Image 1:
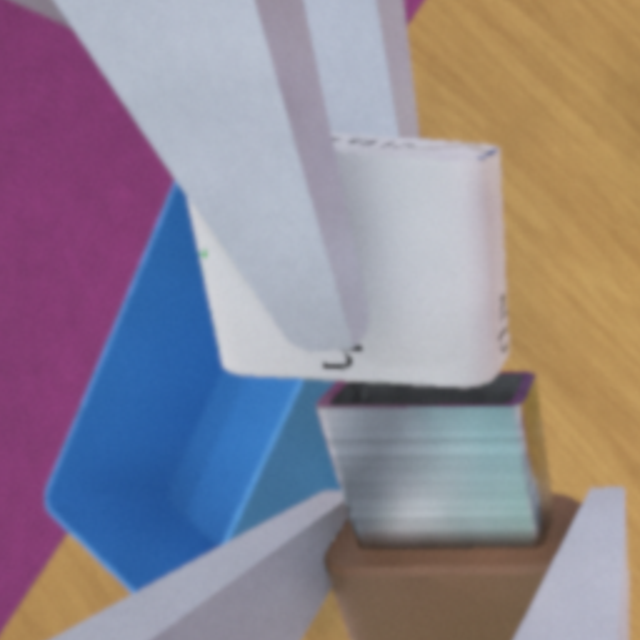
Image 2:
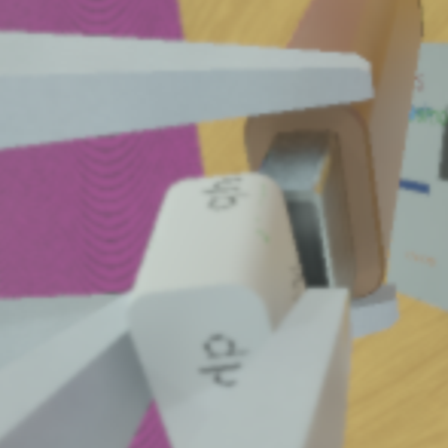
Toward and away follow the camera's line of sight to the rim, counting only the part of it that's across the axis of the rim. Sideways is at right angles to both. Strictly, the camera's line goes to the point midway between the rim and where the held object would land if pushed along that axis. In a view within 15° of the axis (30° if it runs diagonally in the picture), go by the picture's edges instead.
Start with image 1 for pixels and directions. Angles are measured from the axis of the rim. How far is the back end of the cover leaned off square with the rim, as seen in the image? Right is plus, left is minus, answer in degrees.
6.1°

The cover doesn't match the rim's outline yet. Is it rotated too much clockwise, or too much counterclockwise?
It's rotated too much counterclockwise.

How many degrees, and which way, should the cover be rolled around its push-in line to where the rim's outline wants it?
2.2° clockwise.

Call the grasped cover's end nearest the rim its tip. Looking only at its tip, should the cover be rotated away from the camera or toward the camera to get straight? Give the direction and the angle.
Away from the camera, 1.6°

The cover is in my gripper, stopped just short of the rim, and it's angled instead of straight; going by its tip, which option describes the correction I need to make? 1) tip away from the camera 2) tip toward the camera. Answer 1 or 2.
1

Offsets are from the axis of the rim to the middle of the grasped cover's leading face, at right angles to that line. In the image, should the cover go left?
No

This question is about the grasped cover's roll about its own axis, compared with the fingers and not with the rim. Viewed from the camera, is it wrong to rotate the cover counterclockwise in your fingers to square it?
Yes

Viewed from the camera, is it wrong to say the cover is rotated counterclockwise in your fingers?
No

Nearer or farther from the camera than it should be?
nearer
